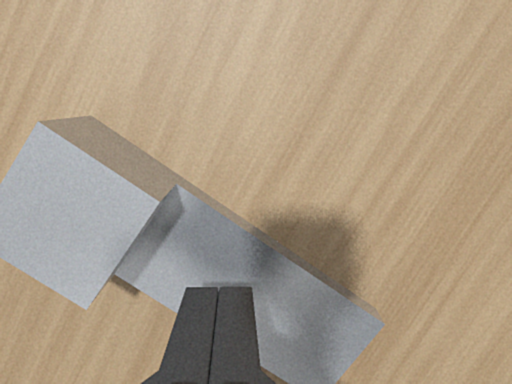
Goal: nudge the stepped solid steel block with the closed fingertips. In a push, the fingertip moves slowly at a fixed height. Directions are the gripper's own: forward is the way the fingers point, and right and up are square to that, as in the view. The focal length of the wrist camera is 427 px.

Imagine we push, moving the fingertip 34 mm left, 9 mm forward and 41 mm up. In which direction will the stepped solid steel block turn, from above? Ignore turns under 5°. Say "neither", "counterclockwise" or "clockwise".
counterclockwise

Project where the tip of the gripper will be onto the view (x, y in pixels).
[93, 162]

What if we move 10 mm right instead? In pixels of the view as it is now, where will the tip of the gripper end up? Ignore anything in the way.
[254, 303]
